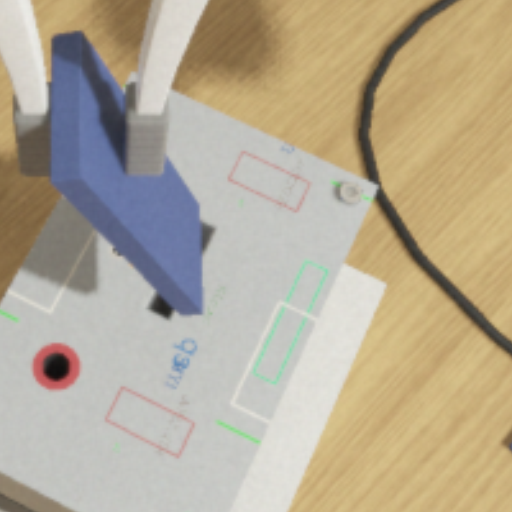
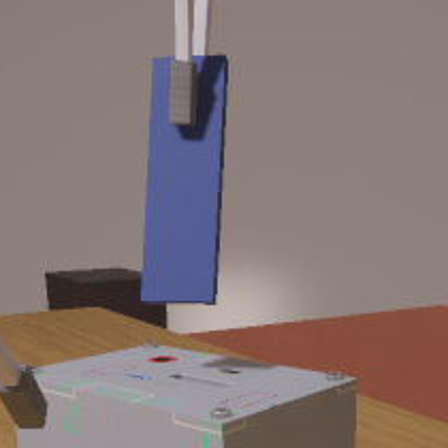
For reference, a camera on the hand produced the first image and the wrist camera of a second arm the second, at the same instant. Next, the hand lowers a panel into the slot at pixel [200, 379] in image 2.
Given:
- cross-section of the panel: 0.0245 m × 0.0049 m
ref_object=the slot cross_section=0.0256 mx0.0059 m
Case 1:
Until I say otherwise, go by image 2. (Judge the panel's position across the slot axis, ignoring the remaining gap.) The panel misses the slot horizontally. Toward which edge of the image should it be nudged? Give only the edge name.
right
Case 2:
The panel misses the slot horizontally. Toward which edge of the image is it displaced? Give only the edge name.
left
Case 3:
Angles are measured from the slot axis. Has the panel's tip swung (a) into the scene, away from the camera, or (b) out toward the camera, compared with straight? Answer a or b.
b
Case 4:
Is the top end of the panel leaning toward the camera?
No
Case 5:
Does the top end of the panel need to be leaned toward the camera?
Yes
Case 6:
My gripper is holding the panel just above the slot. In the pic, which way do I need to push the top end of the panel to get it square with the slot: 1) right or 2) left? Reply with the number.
2
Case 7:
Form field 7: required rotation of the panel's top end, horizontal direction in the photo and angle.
Left, 5°
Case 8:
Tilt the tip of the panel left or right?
Right
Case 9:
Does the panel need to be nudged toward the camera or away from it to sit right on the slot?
Toward it
